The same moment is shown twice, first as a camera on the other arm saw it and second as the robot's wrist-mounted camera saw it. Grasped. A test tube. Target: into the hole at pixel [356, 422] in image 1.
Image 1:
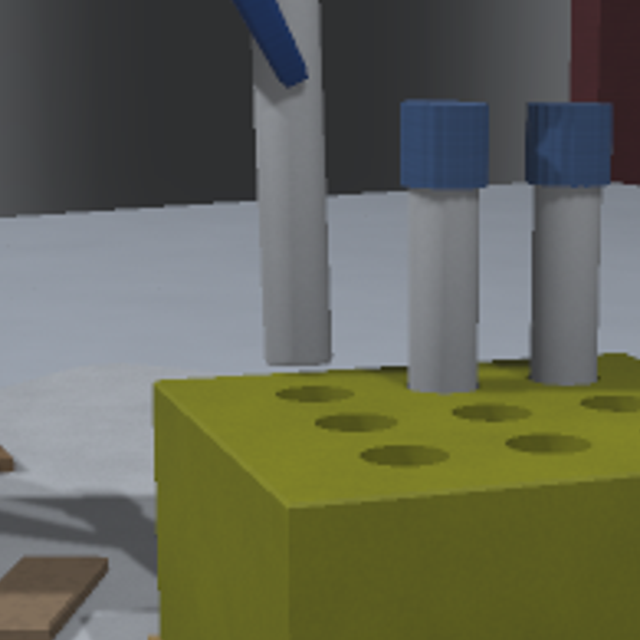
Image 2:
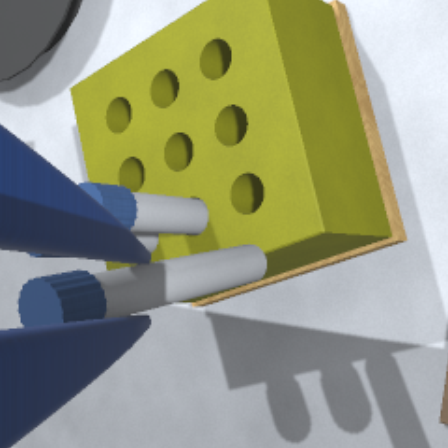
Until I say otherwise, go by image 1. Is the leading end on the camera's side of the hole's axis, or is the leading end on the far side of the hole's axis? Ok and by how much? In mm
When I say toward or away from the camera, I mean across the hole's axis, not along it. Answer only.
41.3 mm to the far side

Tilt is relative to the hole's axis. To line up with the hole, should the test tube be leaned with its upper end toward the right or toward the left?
Its upper end should be leaned toward the right.

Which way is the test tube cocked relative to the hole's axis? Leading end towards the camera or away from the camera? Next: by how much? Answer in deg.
7.3° towards

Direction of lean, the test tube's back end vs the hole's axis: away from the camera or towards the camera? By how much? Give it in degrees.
7.3° away
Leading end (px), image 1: [298, 364]
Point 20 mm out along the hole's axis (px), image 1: [356, 288]
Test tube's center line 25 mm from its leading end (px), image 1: [293, 216]
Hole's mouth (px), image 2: [231, 125]
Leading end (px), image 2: [252, 262]
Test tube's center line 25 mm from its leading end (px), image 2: [201, 274]
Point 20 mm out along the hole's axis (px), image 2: [188, 115]
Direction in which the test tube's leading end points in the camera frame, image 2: [0.59, -0.15, 0.79]
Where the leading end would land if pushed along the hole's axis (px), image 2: [253, 262]
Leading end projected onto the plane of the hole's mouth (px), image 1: [298, 369]
